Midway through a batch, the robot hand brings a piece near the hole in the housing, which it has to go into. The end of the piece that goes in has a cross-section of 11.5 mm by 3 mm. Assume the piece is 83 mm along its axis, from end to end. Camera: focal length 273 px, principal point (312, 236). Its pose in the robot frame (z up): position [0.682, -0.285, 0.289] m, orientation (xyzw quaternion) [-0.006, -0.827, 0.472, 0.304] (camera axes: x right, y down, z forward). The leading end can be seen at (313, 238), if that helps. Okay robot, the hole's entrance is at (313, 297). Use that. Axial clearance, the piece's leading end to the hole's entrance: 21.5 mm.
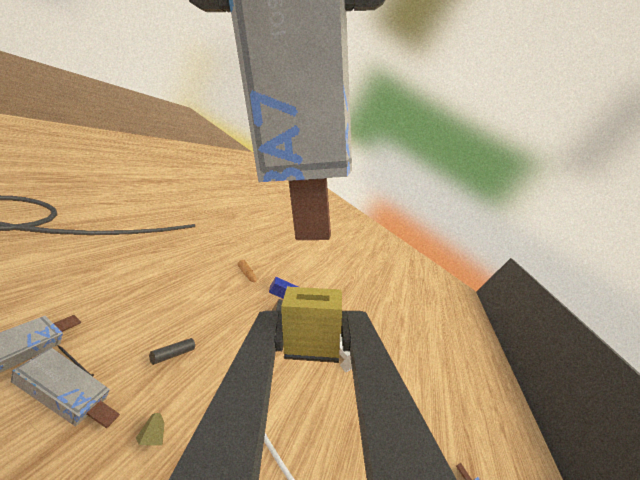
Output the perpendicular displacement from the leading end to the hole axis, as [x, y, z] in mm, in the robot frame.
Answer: [0.7, 2.0, 0.1]
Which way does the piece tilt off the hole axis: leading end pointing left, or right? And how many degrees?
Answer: 6° right
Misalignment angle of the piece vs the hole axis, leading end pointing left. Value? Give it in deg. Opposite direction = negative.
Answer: -6
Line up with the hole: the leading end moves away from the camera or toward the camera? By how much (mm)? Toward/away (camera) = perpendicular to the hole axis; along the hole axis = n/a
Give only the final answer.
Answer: 2 mm toward
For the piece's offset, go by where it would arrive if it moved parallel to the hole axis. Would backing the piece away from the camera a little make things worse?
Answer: Yes
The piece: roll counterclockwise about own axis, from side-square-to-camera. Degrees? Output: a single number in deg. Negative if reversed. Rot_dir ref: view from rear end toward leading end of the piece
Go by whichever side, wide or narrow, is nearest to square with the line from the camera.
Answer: -15
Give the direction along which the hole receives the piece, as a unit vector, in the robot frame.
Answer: [-0.45, 0.20, -0.87]
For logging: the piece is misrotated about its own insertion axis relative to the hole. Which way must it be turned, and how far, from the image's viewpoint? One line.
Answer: counterclockwise 8 degrees
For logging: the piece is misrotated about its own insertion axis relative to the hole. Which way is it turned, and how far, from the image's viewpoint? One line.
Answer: clockwise 8 degrees
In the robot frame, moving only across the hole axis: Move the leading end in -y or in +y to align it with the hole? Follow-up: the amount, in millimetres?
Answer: 2 mm +y
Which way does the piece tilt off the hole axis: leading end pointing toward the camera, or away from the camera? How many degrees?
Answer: 4° toward
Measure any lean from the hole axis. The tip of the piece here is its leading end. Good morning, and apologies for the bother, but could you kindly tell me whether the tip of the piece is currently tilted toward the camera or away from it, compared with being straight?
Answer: Toward
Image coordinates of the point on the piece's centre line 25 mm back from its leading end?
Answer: (305, 159)
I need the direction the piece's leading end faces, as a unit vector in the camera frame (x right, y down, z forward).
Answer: [0.09, 0.94, 0.32]
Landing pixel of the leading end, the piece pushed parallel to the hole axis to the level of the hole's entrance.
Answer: (312, 293)
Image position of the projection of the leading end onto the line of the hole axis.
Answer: (313, 241)
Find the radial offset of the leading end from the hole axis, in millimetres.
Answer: 2
